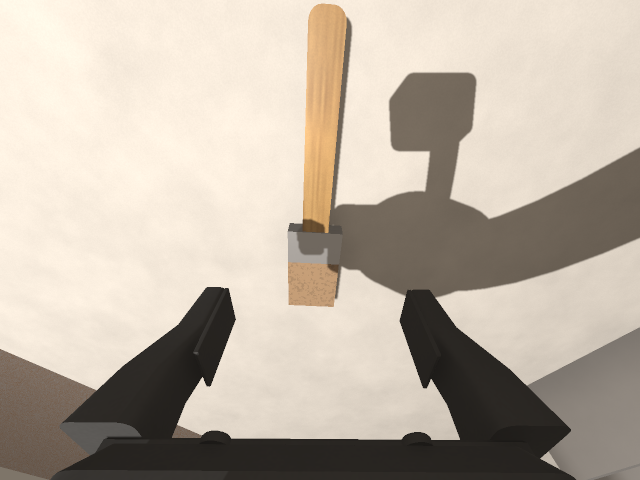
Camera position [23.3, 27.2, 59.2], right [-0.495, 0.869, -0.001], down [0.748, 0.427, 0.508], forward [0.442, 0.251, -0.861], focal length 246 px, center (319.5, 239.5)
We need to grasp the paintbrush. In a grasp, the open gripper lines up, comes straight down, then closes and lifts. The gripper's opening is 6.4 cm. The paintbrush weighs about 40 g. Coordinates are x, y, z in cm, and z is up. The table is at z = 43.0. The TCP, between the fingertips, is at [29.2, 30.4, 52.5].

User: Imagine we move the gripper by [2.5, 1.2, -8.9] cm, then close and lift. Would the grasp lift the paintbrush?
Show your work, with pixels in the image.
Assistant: Open fingertips: [273, 244] and [359, 245]
Their height above the table: 0.6 cm
Way in: clear.
The fingers overlap it by 0.7 cm from their tips.
Width at the pads: 3.8 cm
Once gripped, the pads press on it head-on.
Weight: about 40 g
Center of mass: [316, 219], 2.0 cm horizontally from the middle of where it's gripped
The pads can hold that.
Answer: Yes.

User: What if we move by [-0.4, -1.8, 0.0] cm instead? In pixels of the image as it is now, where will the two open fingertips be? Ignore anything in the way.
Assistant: [188, 278] and [371, 280]

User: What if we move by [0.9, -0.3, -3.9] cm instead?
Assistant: [243, 258] and [366, 259]

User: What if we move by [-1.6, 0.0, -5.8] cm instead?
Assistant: [275, 207] and [391, 209]

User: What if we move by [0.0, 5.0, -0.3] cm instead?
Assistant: [344, 340] and [490, 341]

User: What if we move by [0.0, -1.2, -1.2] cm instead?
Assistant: [213, 271] and [371, 273]

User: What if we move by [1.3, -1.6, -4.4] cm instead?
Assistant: [220, 248] and [339, 249]

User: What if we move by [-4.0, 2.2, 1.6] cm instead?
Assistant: [341, 283] and [578, 285]

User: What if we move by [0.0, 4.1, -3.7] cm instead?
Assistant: [325, 281] and [441, 282]
